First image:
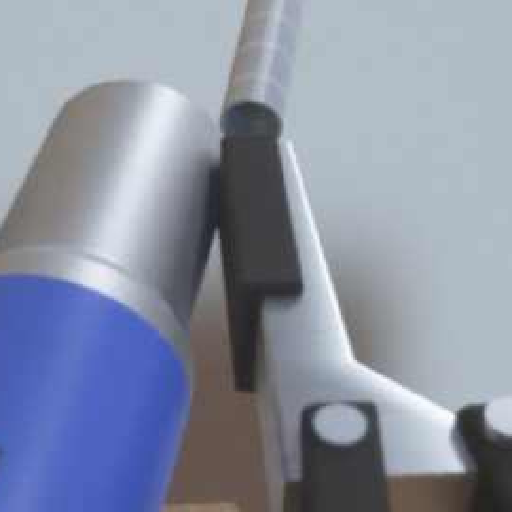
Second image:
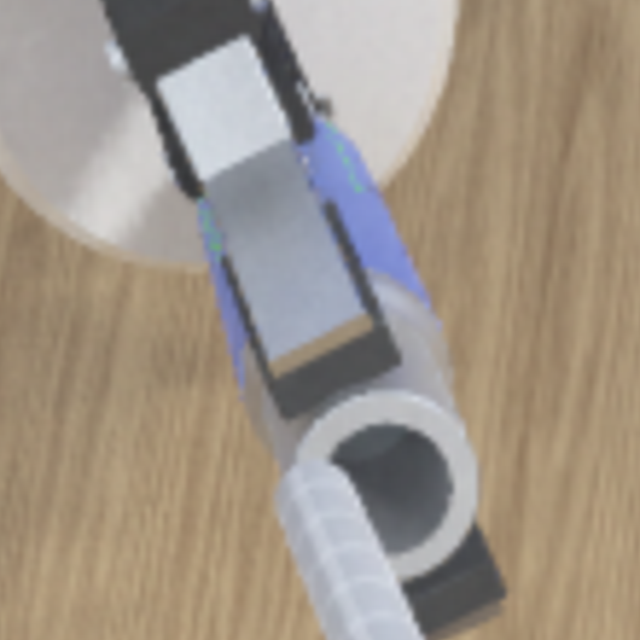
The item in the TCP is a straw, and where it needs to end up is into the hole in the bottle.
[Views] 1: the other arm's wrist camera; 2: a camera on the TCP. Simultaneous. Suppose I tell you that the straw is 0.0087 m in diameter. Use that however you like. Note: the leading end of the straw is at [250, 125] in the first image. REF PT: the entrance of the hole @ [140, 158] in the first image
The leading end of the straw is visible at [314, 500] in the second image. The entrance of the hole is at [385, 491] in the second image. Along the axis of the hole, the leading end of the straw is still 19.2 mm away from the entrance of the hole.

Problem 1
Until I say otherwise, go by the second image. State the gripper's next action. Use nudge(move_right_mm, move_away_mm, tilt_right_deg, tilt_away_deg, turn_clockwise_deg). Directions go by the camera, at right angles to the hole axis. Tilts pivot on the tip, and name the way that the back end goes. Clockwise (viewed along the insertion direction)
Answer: nudge(8.0, 9.7, -3, -2, 0)
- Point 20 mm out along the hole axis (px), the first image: [174, 72]
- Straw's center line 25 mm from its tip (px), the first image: [271, 26]
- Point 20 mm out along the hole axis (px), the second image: [410, 561]
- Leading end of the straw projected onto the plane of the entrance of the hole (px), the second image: [295, 434]
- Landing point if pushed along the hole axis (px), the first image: [225, 210]
